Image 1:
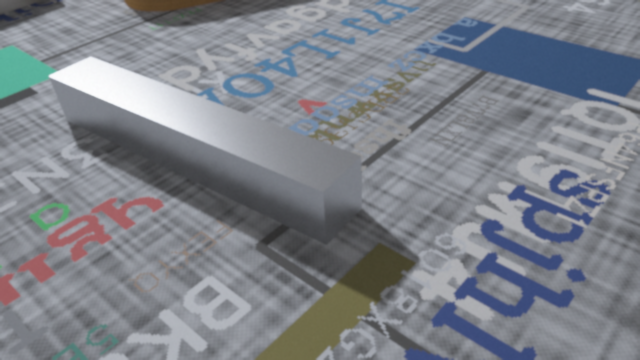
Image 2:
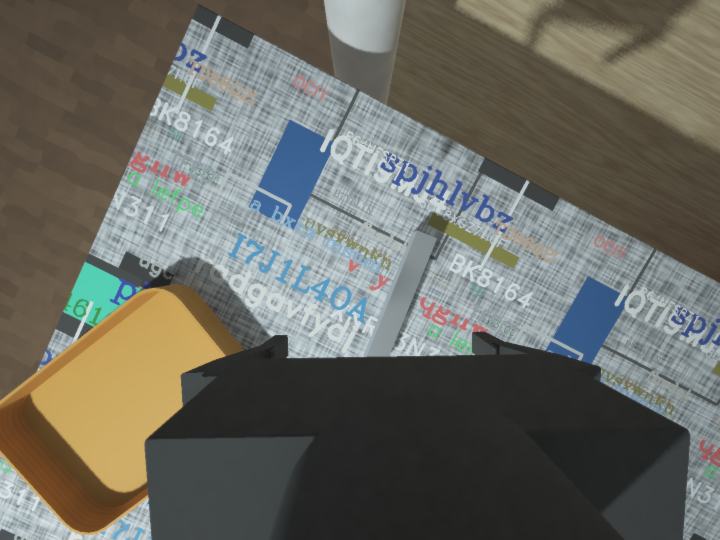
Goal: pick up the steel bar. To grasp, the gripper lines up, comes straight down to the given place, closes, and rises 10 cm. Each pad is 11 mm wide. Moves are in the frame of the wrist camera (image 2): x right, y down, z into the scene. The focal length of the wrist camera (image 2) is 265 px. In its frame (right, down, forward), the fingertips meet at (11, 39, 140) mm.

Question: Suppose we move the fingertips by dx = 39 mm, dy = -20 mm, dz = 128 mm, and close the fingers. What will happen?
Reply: It swings in the fingers, since they grip too far from its center of mass.

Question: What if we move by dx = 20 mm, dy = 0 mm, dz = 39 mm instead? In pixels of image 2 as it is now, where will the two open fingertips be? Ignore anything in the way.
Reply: (332, 328) and (476, 326)

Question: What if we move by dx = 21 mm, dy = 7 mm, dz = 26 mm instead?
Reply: (332, 344) and (487, 341)

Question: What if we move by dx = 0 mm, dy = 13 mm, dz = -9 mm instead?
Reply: (283, 376) and (479, 373)

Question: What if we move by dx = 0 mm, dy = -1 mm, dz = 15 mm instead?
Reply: (295, 336) and (460, 333)

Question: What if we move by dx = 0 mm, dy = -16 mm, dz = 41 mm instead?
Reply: (304, 304) and (446, 302)

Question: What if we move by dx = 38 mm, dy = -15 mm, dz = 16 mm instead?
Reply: (360, 312) and (525, 309)

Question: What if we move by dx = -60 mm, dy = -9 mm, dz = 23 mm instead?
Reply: (201, 319) and (358, 316)

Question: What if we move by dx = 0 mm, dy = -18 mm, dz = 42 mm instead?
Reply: (304, 301) and (446, 299)
